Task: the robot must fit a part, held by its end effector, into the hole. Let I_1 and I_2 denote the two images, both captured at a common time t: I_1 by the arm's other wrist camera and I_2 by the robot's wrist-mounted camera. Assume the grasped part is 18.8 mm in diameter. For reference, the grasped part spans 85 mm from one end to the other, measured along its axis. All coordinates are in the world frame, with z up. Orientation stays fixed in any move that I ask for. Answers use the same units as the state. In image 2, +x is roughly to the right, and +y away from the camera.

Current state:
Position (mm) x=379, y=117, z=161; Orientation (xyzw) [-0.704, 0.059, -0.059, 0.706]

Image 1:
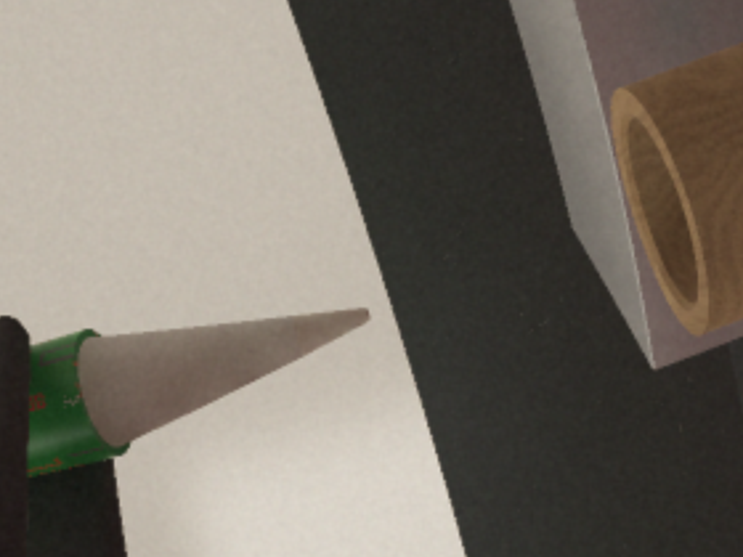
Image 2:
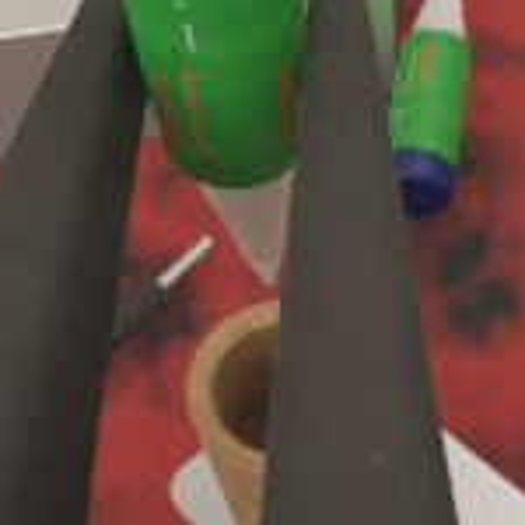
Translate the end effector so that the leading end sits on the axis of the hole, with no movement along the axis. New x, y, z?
x=378, y=119, z=161
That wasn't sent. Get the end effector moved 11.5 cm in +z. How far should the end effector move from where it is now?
x=0, y=0, z=115
